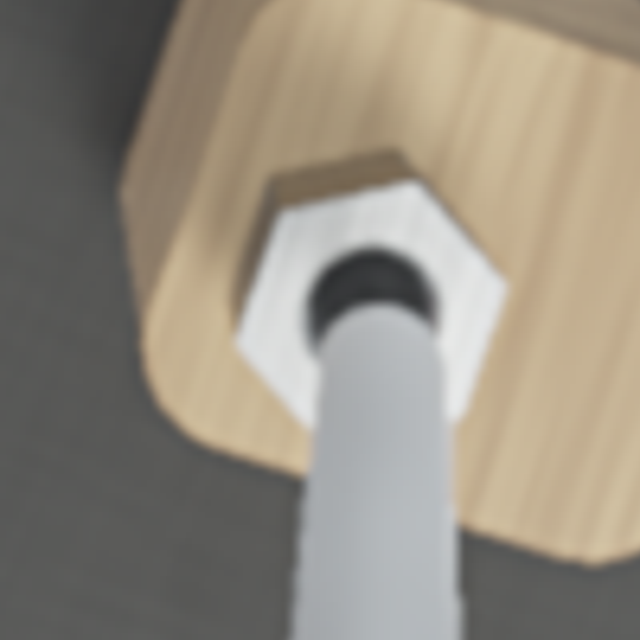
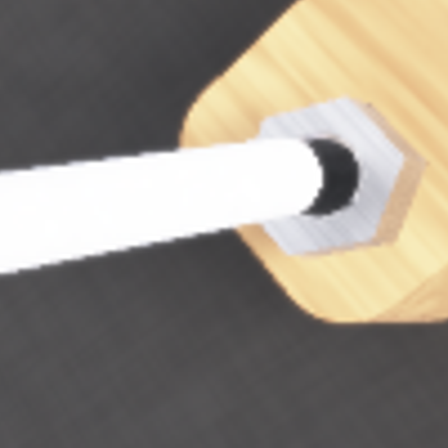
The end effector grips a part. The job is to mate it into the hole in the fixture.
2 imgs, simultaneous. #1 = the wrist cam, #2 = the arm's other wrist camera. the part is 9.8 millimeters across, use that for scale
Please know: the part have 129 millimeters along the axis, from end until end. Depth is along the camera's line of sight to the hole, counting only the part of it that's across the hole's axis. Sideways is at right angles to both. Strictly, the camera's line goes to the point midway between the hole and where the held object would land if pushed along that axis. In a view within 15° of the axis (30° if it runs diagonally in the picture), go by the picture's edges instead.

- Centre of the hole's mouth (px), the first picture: (371, 315)
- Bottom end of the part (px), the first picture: (382, 372)
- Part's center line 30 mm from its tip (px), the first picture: (376, 589)
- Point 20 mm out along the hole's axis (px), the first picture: (418, 438)
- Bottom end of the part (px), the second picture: (282, 176)
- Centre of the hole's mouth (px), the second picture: (316, 177)
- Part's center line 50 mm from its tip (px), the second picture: (31, 217)
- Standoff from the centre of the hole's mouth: 10 mm
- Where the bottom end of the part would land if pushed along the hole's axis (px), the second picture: (313, 182)
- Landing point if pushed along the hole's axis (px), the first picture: (361, 315)

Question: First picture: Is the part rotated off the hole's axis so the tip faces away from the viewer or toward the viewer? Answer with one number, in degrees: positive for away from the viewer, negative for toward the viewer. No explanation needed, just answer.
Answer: 4

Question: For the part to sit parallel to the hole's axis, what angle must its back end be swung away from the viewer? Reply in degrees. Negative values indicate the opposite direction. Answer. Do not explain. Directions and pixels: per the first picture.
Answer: 4

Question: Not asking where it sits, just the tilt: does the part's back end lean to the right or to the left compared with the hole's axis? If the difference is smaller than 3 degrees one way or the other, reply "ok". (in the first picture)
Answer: Left

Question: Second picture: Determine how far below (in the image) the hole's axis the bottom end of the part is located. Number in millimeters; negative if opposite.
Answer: 1
